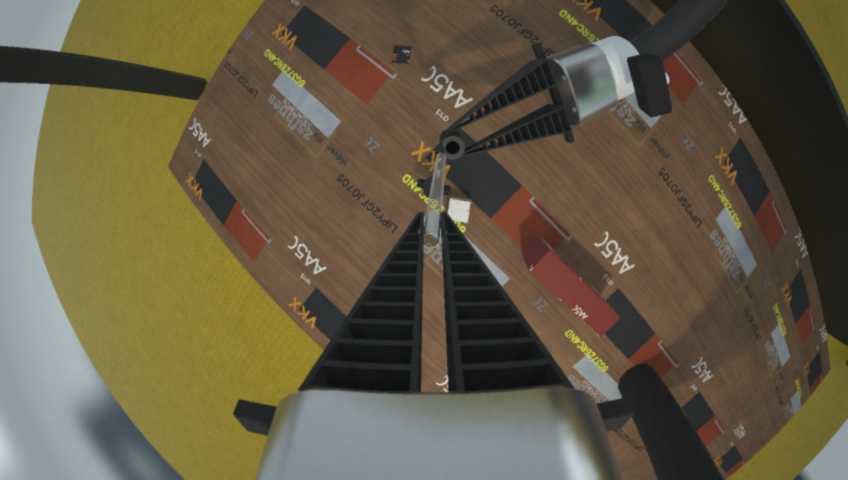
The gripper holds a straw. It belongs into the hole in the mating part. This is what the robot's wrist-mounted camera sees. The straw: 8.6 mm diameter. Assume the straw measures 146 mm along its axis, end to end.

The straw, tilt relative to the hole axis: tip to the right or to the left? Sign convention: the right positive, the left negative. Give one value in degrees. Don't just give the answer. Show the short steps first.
Tip at (441, 157)
50 mm back along its center line: (438, 175)
If it were straight, that would be at (443, 176)
The difference has a component of 4.4 px to the left
At about 1.33 px/mm, that's 4.4 / 1.33 = 3.3 mm
Its back end leans asin(3.3 / 50) = 4° that way, so its tip points to the right
Final answer: 4

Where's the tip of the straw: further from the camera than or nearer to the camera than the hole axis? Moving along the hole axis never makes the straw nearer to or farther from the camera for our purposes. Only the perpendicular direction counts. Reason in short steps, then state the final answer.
Tip at (441, 157), hole at (452, 147)
Gap along the axis ≈ 7.6 mm
Pushed straight in, it lands at (440, 154)
Its miss has a component of 4.9 px further from the camera
Scale that way ≈ 1.05 px/mm
Offset = 4.9 / 1.05 = 4.7 mm
Final answer: Further

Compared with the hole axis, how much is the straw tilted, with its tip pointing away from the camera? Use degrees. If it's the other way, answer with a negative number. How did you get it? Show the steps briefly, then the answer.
If it were straight, the straw would be seen about 17° from end-on
It's seen about 16° from end-on
Its back end leans 17 - 16 = 1° nearer to the camera, so its tip points further from the camera
Final answer: 1

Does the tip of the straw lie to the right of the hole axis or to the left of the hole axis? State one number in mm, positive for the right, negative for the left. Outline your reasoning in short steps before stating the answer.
Tip at (441, 157), hole at (452, 147)
Gap along the axis ≈ 7.6 mm
Pushed straight in, it lands at (440, 154)
Its miss has a component of 12.9 px to the left
Scale that way ≈ 1.1 px/mm
Offset = 12.9 / 1.1 = 11.7 mm
Final answer: -11.7

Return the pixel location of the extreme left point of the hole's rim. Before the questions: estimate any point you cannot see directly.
(445, 149)

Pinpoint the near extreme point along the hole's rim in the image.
(451, 141)

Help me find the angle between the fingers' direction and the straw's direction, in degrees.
4

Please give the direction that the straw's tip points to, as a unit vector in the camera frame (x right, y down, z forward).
[0.06, -0.48, 0.87]
